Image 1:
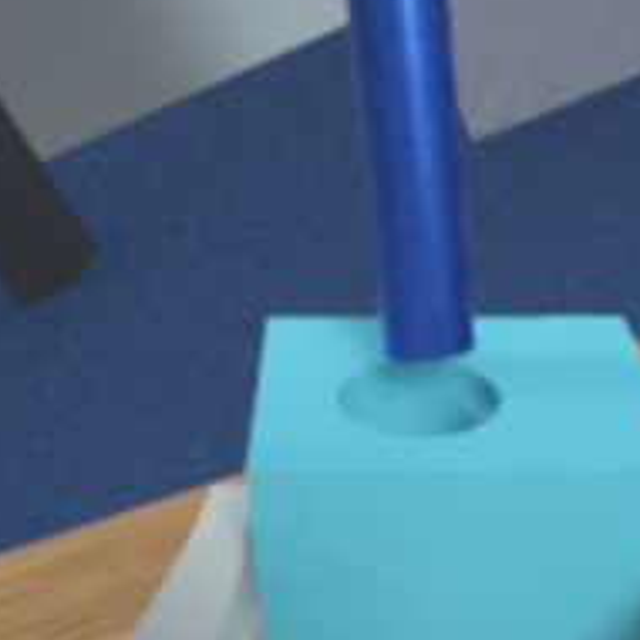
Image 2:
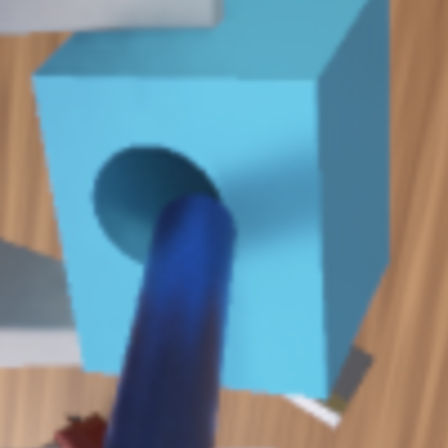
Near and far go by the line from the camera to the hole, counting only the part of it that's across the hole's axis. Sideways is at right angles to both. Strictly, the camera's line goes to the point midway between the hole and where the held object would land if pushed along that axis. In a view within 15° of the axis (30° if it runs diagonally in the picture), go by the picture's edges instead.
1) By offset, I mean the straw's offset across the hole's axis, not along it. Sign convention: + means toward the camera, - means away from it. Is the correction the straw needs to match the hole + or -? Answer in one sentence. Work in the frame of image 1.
The correction is +.

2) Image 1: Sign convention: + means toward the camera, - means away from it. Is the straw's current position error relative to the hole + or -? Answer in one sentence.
The error is -.

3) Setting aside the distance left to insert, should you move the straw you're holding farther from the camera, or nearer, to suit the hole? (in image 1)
Nearer

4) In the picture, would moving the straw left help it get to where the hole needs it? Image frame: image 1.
Yes

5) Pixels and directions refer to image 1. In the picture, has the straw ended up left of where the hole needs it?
No

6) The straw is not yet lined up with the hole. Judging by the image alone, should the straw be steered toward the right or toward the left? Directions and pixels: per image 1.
Toward the left

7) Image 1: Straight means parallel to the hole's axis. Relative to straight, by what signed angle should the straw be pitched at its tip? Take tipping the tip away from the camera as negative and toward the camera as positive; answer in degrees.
-15°

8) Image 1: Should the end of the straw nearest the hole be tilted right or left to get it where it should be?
left

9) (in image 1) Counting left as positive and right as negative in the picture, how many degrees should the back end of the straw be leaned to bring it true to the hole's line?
-7°
